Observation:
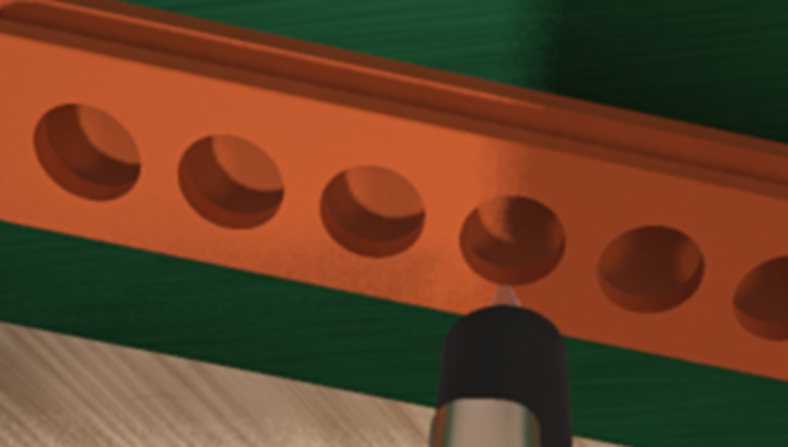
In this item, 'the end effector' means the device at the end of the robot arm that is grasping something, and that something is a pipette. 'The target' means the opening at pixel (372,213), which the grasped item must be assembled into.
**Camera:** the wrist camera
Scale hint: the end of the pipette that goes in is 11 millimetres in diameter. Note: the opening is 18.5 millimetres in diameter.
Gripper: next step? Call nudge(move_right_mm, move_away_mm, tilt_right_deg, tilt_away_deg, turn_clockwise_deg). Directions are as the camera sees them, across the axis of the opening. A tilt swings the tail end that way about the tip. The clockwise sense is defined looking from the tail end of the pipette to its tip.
nudge(-23.9, -0.6, -2, 1, 0)
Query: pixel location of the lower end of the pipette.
(504, 290)
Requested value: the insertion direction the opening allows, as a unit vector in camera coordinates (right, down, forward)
[0.09, -0.62, 0.78]
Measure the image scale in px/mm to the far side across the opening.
5.0
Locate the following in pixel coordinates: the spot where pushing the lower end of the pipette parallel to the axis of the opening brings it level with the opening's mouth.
(508, 239)
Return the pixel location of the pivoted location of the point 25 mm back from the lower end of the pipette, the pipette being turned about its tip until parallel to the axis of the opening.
(497, 390)
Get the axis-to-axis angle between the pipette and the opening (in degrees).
1.9 degrees
